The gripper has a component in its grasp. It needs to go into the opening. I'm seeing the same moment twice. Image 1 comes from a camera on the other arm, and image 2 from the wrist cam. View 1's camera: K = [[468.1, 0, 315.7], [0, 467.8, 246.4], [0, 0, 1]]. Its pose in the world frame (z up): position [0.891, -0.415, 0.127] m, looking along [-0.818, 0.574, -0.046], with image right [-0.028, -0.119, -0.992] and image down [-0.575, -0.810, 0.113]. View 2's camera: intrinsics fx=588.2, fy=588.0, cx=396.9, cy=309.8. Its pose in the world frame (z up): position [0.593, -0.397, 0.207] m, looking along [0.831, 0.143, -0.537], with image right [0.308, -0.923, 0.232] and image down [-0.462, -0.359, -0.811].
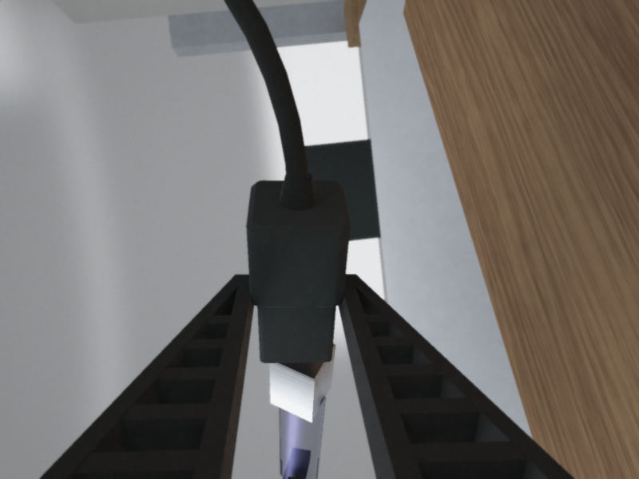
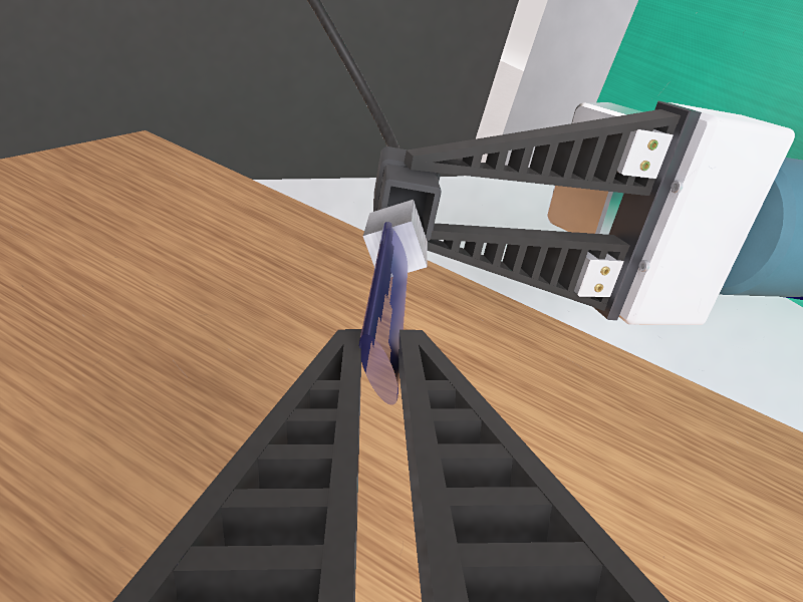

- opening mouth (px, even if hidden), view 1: [295, 336]
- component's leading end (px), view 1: [303, 351]
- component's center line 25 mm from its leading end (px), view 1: [301, 399]
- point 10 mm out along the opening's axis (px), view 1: [295, 361]
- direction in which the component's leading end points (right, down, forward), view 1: [0.04, -0.77, -0.64]
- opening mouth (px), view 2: [408, 211]
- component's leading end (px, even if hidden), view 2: [398, 226]
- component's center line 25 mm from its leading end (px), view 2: [394, 255]
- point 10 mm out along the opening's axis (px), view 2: [410, 221]
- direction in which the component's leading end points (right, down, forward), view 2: [0.05, -0.45, 0.89]
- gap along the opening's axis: 9.7 mm
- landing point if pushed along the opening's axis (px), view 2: [397, 216]
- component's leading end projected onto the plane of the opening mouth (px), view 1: [304, 328]
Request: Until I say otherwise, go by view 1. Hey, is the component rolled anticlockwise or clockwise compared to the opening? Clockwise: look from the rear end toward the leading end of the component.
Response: anticlockwise
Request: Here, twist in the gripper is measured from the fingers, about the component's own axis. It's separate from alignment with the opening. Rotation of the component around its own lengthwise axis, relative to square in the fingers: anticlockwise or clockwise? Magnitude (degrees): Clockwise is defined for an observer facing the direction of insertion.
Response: 20° anticlockwise
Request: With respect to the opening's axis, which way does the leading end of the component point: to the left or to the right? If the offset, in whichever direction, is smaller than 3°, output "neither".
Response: neither
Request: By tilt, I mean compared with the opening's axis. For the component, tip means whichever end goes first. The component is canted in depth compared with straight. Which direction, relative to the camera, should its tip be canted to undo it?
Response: Away from the camera
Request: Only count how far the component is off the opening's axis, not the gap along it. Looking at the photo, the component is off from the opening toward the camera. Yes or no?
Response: No
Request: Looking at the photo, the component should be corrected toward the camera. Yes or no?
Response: Yes
